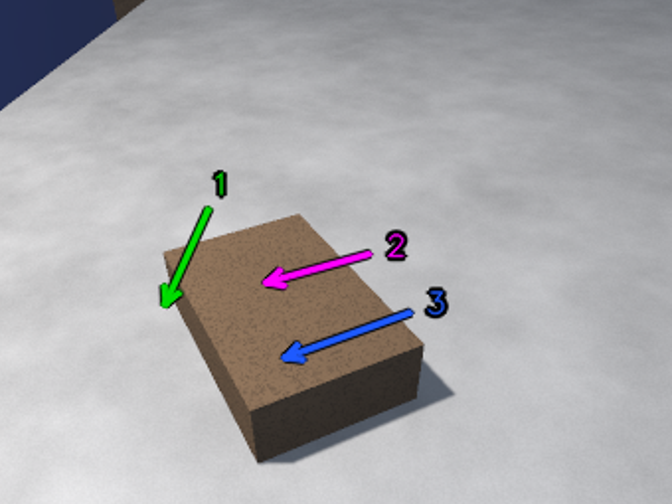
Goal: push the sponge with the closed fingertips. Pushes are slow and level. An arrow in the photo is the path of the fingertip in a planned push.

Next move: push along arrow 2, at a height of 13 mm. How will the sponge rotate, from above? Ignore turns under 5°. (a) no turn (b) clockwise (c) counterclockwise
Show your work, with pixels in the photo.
The push goes from (369, 254) to (266, 282).
In the photo, it goes mostly left.
The center of mass is at (281, 320).
The push's line passes above the center of mass.
Pushing left, above the center of mass, turns it counterclockwise.
Answer: c
